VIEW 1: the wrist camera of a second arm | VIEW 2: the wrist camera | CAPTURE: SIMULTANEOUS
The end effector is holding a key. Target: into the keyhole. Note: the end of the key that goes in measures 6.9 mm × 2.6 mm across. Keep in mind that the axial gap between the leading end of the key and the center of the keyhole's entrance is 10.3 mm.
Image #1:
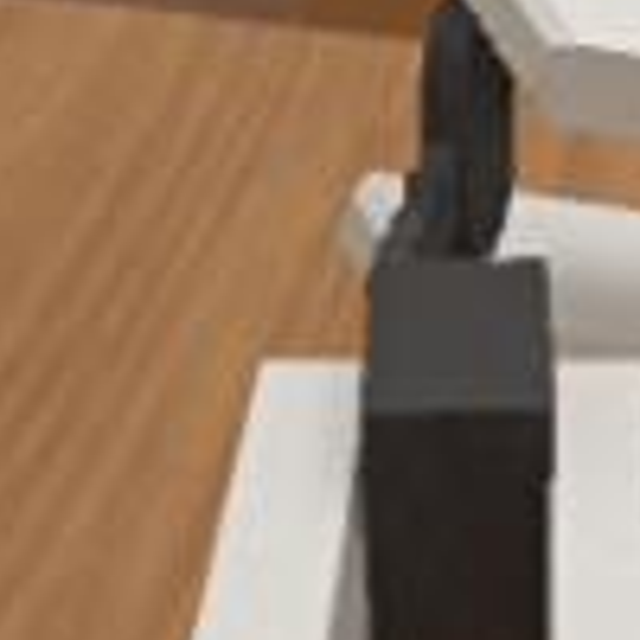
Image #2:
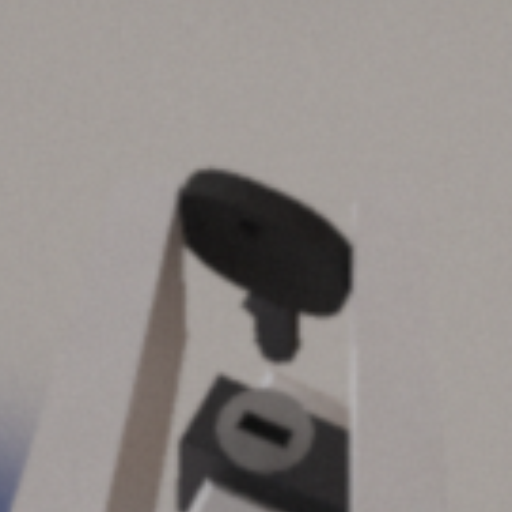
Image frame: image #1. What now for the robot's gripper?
Swing the key's tail end 11.2° left and 2.2° away from the camera, pivoting on its tip. Turn it 2.2° counterclockwise, as seen from its tail end. Shift the key 5 mm right and 2 mm away from the camera. Then push it straight in.

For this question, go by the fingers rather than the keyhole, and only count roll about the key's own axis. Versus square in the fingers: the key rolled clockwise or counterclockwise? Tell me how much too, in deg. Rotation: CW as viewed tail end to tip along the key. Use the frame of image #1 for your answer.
Clockwise, 25.6°
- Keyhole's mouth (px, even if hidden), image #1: [455, 383]
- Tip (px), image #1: [382, 291]
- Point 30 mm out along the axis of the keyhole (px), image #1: [458, 210]
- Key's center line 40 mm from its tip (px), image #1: [490, 87]
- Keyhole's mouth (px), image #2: [265, 429]
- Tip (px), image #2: [273, 353]
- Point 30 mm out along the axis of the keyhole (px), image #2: [283, 305]
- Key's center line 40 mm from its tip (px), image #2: [262, 208]
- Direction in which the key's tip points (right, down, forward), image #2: [-0.01, 0.45, 0.90]
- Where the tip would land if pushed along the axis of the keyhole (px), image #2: [267, 393]
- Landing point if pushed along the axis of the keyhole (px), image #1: [377, 356]
